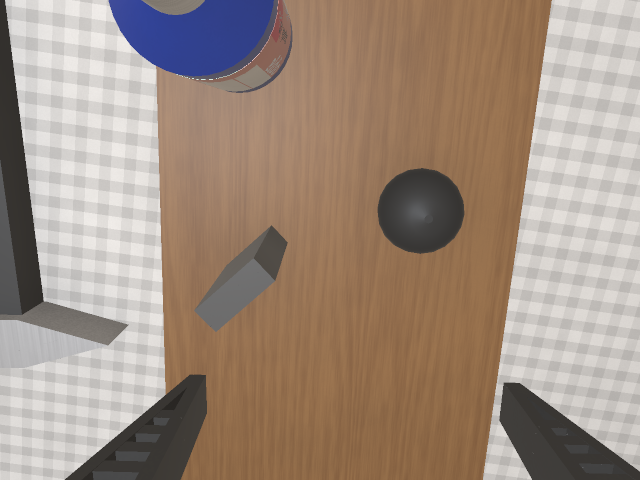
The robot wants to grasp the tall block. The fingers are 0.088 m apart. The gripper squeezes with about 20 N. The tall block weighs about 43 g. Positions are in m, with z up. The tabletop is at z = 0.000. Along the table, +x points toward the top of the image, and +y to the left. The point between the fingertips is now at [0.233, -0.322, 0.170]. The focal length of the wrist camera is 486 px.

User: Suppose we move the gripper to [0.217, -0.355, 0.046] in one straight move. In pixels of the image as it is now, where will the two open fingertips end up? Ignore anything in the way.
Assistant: [320, 299] and [479, 303]

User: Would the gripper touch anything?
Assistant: No.

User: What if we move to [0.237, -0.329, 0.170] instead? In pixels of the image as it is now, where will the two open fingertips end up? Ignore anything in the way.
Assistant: [230, 381] and [527, 388]

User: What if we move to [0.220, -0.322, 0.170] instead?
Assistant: [208, 432] and [497, 439]

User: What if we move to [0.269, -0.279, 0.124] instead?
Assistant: [116, 240] and [350, 246]

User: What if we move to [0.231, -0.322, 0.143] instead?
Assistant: [225, 358] and [473, 364]
